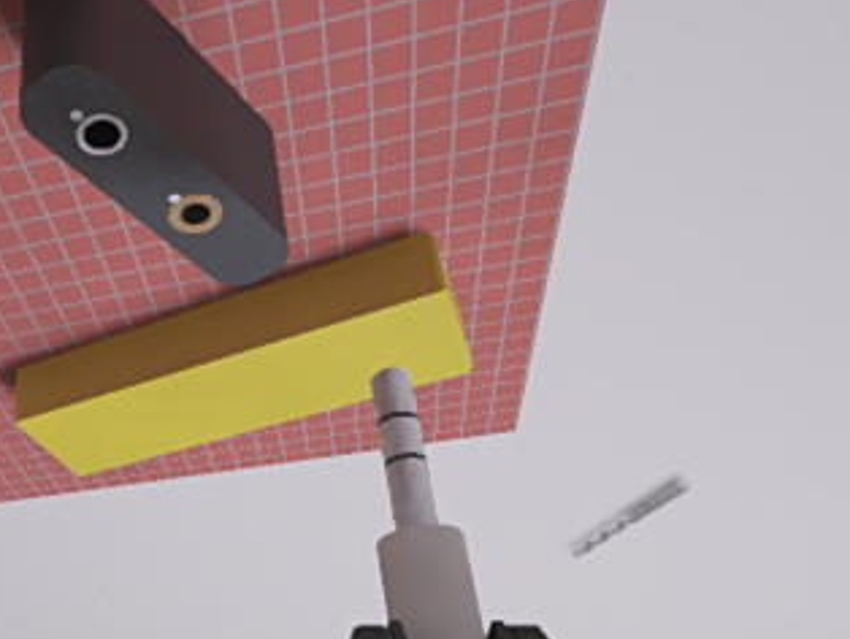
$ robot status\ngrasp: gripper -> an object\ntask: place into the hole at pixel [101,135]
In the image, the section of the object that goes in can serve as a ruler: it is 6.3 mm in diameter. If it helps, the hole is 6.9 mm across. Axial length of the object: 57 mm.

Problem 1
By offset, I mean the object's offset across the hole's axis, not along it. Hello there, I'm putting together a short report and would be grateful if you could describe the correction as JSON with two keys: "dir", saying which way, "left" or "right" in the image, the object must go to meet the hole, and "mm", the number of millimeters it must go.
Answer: {"dir": "left", "mm": 43.2}

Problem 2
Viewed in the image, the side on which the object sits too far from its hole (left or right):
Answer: Right

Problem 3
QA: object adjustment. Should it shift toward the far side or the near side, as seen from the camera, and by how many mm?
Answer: Near side, 23.1 mm

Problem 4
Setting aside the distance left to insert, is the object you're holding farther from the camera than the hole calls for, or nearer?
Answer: Farther
